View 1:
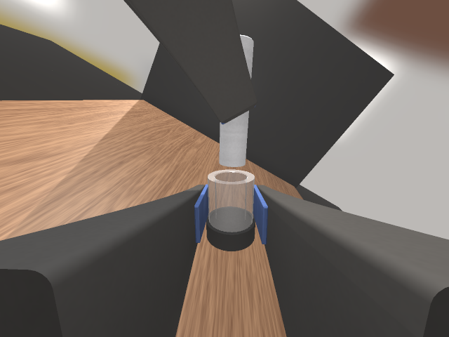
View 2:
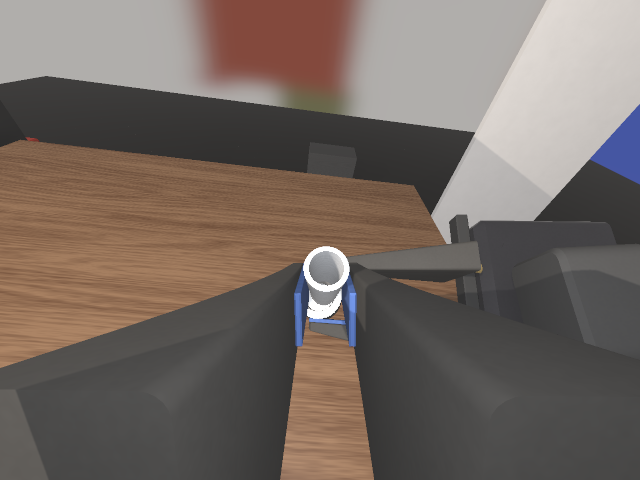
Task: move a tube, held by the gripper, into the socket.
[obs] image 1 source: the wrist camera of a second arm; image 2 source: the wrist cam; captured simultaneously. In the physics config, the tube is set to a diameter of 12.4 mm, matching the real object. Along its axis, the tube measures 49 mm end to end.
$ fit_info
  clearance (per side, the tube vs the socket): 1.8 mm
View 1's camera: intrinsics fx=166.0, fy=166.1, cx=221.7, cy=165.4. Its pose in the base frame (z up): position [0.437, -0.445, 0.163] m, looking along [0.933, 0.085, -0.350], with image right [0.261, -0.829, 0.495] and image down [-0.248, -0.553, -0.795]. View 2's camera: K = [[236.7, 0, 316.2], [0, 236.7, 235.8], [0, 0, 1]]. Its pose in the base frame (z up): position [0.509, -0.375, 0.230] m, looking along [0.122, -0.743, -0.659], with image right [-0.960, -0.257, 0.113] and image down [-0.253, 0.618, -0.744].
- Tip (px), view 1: [232, 163]
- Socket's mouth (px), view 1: [230, 175]
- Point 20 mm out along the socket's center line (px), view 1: [231, 135]
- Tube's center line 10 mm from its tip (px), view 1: [233, 142]
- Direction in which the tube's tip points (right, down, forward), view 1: [-0.03, 0.96, 0.28]
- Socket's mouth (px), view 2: [318, 293]
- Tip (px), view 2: [323, 291]
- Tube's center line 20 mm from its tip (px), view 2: [324, 284]
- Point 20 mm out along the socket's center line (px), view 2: [316, 289]
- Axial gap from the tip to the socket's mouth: 7 mm
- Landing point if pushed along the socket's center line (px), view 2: [323, 292]
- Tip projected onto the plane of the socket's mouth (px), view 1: [232, 177]

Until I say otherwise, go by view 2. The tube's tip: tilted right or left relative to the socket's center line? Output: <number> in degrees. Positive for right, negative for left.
-1.4

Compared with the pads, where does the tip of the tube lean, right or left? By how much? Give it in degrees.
Left, 1.2°

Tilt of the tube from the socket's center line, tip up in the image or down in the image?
Down

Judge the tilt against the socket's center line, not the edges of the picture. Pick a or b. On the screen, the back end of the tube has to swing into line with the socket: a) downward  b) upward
a
